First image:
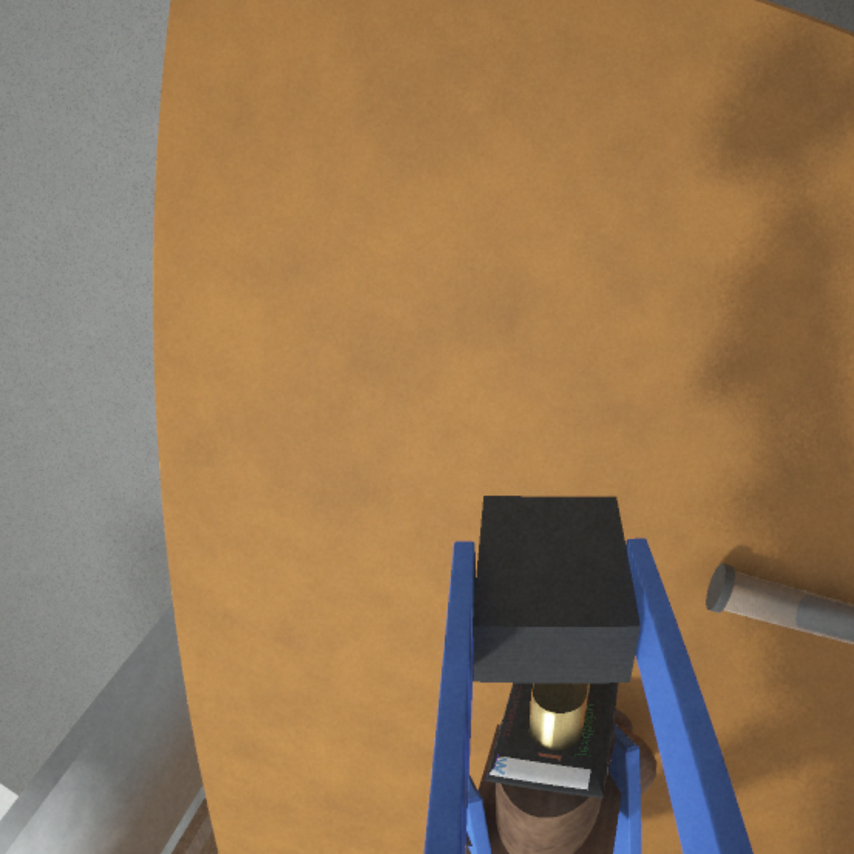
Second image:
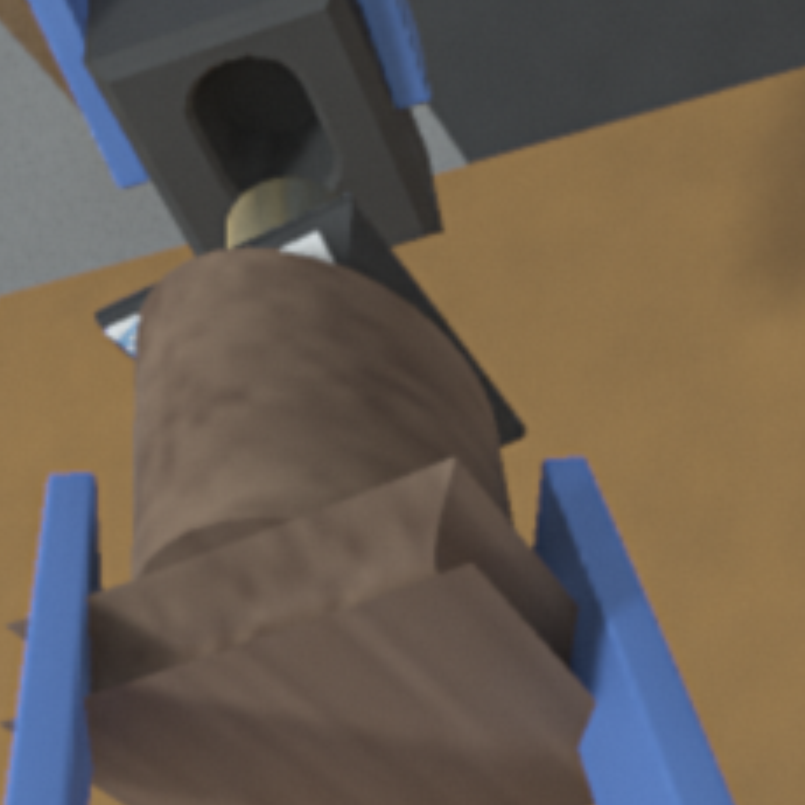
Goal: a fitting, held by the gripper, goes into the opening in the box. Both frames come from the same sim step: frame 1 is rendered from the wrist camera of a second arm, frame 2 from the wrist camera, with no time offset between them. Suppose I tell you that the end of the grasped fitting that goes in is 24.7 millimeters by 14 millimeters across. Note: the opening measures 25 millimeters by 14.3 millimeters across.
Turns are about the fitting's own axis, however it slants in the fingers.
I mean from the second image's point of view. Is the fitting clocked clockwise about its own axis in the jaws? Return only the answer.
No
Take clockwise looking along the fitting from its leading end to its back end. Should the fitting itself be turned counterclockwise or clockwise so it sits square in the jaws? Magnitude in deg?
Counterclockwise, 32 degrees
